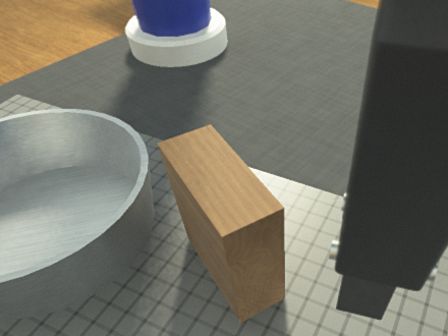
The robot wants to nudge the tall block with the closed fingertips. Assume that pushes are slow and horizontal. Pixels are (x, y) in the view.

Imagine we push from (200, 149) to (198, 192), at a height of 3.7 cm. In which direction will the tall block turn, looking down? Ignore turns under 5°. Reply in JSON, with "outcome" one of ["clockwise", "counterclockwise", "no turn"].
{"outcome": "counterclockwise"}
